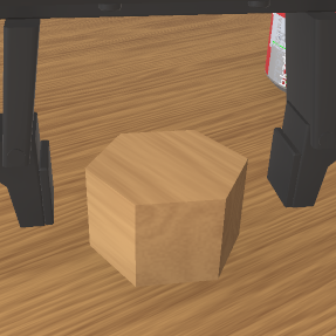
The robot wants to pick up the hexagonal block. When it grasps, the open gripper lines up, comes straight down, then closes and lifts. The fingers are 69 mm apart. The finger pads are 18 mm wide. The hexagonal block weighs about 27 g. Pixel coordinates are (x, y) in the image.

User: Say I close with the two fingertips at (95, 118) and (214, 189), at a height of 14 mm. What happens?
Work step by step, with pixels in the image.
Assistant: Way in: a finger hits the hexagonal block at (225, 146).
Answer: A finger hits the hexagonal block on the way in.
